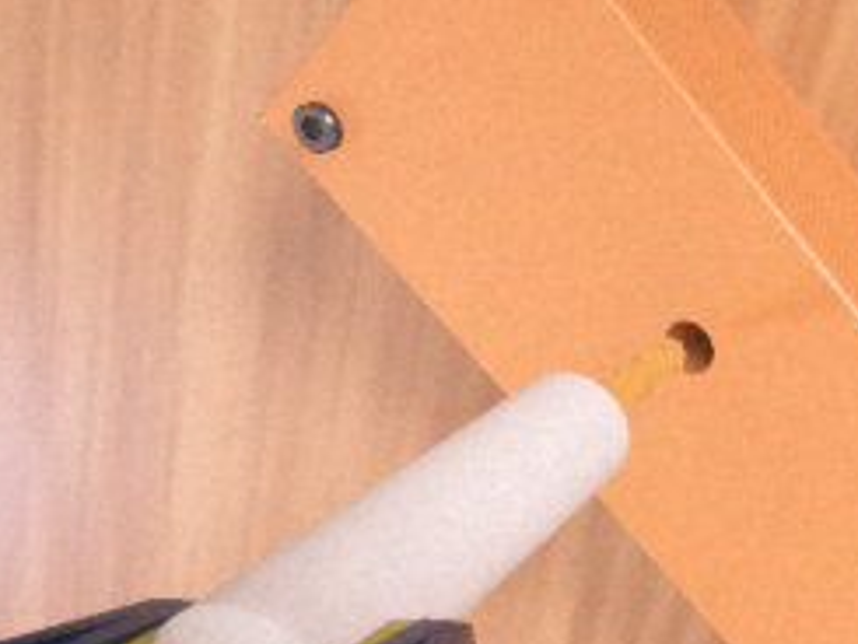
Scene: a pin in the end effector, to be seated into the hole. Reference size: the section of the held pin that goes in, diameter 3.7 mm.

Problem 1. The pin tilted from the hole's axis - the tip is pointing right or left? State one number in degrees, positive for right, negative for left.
-9
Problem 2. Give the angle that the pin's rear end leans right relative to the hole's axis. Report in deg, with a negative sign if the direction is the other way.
9
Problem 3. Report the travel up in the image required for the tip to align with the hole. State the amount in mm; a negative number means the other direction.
-1
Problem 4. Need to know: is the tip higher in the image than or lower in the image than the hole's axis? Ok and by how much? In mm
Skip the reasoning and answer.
1 mm higher
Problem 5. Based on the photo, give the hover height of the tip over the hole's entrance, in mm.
2
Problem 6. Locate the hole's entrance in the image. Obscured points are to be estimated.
(688, 347)
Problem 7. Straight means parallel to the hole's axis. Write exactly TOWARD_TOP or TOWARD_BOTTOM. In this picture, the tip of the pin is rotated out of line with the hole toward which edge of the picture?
TOWARD_BOTTOM
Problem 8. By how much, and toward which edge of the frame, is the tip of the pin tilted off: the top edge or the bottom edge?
4° toward the bottom edge
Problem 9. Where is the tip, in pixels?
(681, 344)
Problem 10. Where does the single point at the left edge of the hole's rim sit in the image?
(663, 346)
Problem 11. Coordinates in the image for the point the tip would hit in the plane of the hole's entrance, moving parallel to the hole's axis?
(688, 339)
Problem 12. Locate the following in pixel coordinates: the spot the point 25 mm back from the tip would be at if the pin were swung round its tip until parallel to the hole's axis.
(575, 414)
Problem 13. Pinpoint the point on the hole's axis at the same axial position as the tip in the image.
(681, 352)
